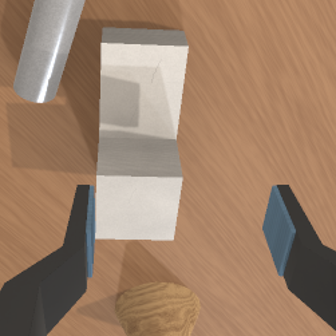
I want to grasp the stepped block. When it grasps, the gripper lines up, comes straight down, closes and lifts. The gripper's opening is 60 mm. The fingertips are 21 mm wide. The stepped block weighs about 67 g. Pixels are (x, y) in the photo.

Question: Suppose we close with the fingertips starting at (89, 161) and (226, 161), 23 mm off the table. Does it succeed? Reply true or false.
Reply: true
